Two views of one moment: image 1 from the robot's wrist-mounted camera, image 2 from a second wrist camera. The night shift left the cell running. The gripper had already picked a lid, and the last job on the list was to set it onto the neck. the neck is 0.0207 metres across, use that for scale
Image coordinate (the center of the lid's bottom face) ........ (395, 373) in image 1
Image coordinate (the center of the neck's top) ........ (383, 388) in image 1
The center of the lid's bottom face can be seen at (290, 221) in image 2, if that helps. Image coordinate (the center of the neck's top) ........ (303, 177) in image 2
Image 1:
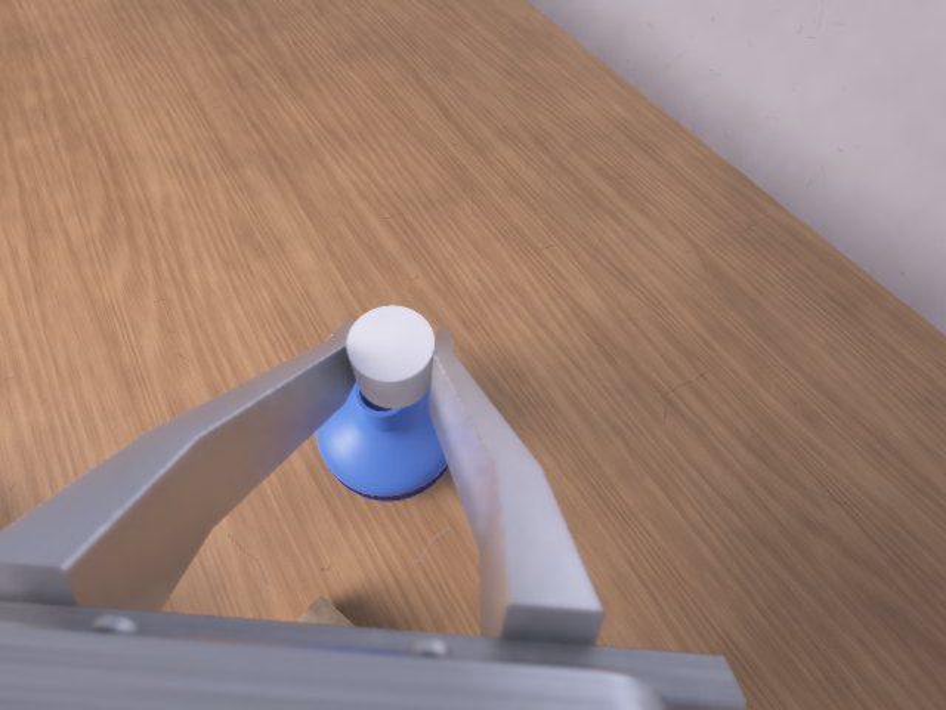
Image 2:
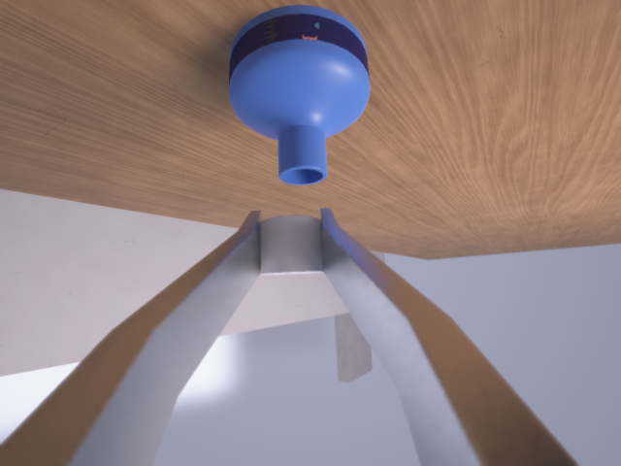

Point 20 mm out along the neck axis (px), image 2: (305, 223)
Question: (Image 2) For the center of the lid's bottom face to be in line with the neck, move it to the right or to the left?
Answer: Right
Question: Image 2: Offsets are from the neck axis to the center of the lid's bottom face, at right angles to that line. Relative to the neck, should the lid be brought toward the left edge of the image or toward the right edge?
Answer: It should be brought toward the right edge.
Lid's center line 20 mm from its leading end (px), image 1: (391, 342)
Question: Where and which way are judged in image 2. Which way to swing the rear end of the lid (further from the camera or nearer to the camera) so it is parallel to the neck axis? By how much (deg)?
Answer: Nearer, 1 deg
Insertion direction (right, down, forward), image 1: [-0.08, 0.47, 0.88]
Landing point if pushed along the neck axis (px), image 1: (398, 395)
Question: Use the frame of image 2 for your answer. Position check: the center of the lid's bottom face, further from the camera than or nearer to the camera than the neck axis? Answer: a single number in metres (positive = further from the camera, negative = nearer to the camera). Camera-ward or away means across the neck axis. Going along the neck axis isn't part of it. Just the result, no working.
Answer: -0.0019
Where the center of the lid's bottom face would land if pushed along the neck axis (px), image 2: (289, 175)
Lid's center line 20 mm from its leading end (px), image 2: (292, 272)
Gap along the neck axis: 0.0197 m
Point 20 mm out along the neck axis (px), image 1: (378, 365)
